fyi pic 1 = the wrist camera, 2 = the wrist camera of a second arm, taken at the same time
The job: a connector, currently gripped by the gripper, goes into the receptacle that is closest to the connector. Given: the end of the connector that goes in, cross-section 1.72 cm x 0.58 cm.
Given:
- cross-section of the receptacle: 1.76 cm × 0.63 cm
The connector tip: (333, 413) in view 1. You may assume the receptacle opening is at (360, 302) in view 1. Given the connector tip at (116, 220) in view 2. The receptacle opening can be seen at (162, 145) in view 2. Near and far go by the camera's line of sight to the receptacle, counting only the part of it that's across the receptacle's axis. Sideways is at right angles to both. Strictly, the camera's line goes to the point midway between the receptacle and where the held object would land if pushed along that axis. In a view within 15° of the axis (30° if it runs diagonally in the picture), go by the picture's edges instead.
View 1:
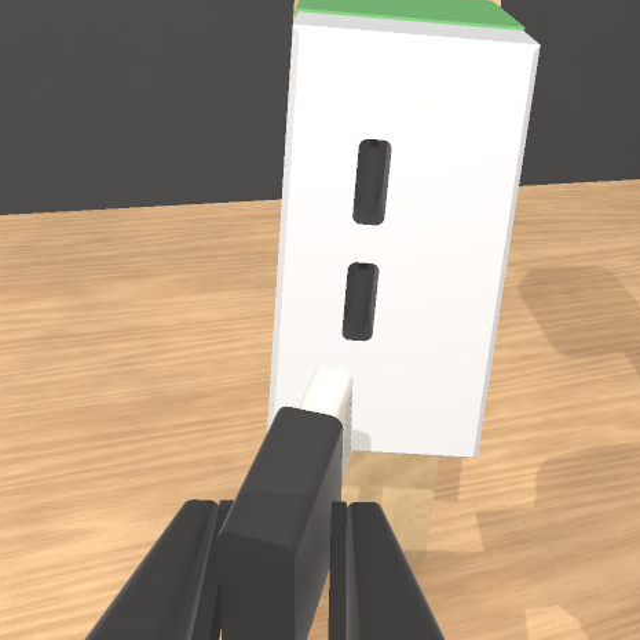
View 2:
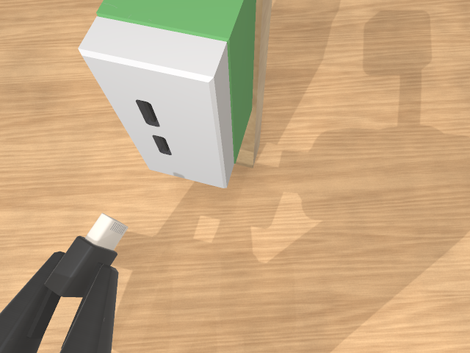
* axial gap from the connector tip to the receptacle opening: 39.2 mm
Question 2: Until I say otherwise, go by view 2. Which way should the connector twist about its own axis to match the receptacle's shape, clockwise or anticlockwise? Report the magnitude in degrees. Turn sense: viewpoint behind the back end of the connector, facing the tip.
3 degrees clockwise
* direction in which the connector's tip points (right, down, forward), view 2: [0.50, -0.83, 0.24]
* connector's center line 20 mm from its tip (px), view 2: (86, 263)
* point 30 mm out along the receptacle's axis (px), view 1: (363, 397)
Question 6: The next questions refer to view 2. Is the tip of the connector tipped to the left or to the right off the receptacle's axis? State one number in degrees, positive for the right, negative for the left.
11
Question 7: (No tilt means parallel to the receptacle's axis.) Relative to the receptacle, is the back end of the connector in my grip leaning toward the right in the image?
No
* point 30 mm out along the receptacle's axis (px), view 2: (138, 205)
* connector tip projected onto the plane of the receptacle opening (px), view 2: (150, 139)
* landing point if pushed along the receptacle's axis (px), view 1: (336, 285)
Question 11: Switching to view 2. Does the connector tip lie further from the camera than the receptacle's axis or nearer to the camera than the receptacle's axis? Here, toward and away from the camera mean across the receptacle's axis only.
nearer
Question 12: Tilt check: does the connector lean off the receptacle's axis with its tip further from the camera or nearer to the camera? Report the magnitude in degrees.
11 degrees nearer
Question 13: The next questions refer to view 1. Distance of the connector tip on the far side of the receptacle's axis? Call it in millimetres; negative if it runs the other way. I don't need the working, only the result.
-3.9
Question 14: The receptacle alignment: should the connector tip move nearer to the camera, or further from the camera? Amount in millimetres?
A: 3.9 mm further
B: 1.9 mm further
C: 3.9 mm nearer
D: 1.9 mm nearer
A
